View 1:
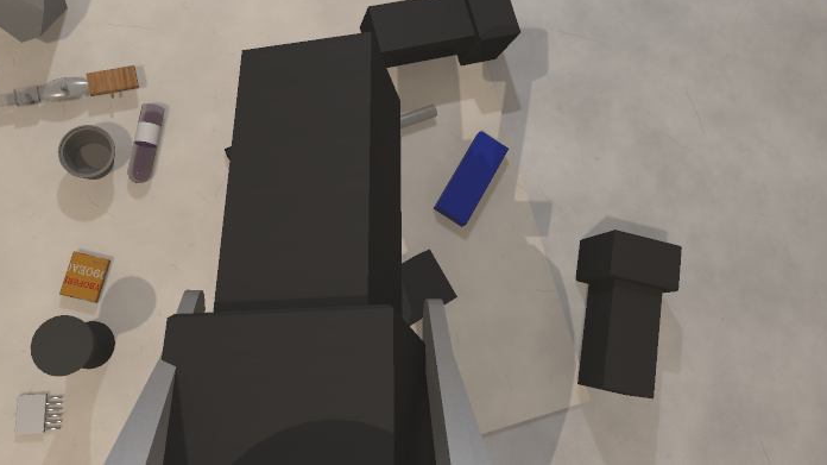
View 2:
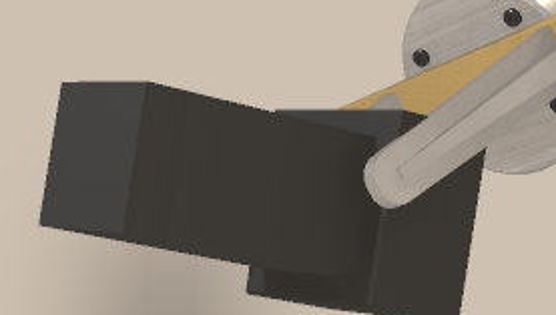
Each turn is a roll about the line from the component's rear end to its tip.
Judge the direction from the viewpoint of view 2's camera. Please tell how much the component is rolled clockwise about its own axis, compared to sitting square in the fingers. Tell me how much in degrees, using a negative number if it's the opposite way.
17
